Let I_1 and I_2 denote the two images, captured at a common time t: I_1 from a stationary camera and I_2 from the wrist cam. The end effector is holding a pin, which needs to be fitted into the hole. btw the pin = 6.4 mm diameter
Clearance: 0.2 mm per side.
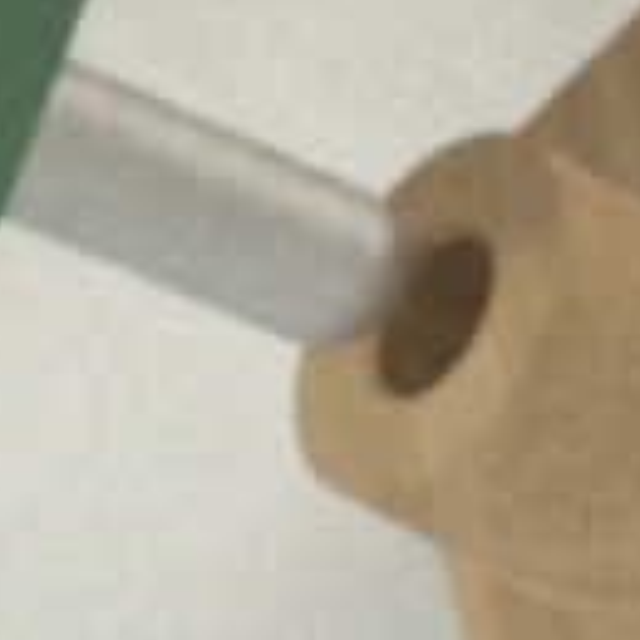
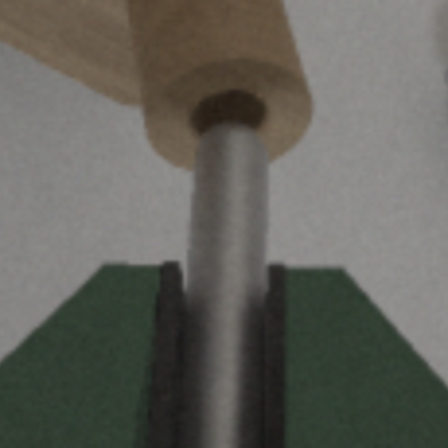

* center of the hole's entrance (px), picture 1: [427, 312]
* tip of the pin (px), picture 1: [395, 295]
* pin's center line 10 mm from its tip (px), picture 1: [166, 195]
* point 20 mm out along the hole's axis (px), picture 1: [15, 91]
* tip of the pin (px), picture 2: [232, 132]
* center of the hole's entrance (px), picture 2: [229, 119]
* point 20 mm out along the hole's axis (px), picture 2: [270, 290]
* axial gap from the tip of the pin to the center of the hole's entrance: 1.6 mm
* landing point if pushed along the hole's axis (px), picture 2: [229, 119]
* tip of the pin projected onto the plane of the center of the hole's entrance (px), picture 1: [427, 312]
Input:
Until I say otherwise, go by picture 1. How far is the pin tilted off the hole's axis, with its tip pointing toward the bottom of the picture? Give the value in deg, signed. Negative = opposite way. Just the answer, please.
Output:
-4
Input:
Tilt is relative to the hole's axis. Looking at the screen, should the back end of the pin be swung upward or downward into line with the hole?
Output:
upward
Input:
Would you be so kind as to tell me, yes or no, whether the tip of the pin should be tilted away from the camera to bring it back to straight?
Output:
Yes
